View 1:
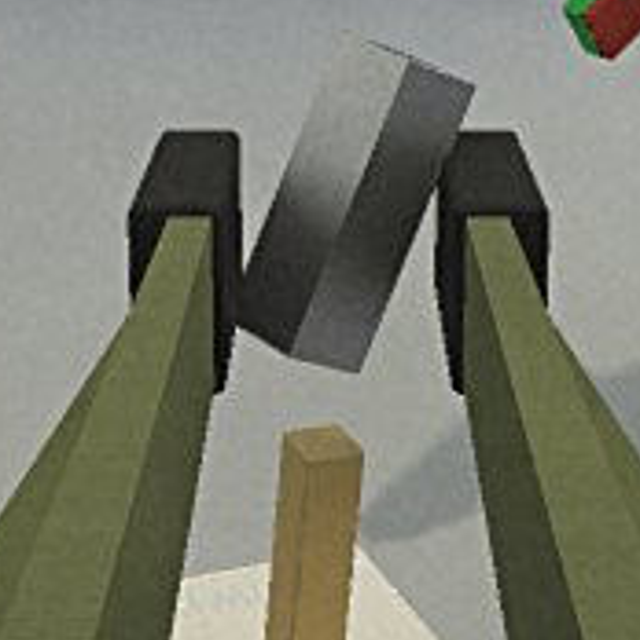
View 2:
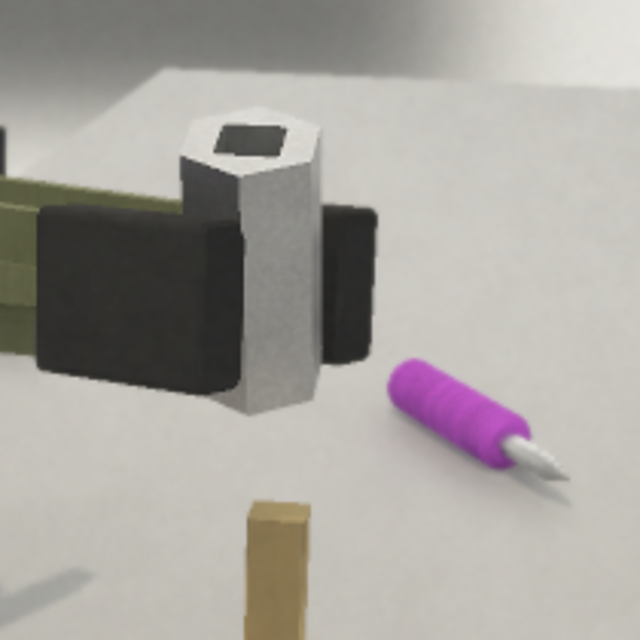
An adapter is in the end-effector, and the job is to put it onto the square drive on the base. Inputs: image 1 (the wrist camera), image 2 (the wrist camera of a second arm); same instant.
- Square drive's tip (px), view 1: (323, 442)
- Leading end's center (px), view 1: (294, 338)
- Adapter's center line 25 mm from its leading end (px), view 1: (394, 91)
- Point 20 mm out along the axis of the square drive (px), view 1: (342, 250)
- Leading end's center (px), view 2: (258, 378)
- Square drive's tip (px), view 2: (278, 511)
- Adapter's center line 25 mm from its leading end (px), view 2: (251, 171)
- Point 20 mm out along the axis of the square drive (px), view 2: (283, 331)
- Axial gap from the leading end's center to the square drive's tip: 13.1 mm
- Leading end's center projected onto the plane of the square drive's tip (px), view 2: (255, 492)
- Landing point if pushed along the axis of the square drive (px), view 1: (282, 467)
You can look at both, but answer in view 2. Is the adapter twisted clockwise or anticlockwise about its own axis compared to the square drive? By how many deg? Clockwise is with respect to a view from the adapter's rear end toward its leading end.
Clockwise, 1°
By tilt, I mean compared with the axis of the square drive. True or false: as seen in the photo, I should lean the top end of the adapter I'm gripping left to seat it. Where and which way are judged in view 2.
False
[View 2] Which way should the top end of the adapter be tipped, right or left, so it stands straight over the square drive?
It should be tipped right.
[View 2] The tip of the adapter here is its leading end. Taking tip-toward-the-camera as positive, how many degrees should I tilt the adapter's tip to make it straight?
18 degrees
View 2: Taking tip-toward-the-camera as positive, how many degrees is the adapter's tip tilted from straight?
-18 degrees
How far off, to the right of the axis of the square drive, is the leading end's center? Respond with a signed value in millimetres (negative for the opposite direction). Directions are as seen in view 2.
-2.6
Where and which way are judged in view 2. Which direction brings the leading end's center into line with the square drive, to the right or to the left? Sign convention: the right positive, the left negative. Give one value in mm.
2.6
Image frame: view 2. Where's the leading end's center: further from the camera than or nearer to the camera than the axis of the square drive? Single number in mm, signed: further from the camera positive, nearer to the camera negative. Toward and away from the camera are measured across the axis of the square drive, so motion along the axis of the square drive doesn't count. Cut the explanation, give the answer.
6.3
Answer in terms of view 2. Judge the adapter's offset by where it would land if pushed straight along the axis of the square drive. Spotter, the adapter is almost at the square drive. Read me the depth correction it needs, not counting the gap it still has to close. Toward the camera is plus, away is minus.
+6.3 mm
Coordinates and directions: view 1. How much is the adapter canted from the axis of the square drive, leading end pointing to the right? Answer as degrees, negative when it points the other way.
-17
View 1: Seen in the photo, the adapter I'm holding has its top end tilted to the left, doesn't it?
No
